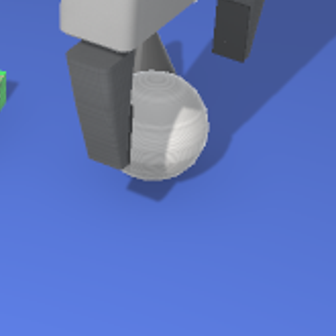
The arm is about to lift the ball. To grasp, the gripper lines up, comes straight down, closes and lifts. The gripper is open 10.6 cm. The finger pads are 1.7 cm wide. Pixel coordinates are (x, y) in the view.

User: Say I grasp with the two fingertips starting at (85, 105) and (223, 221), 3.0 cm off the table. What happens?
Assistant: A finger catches its edge, and pushes it aside.
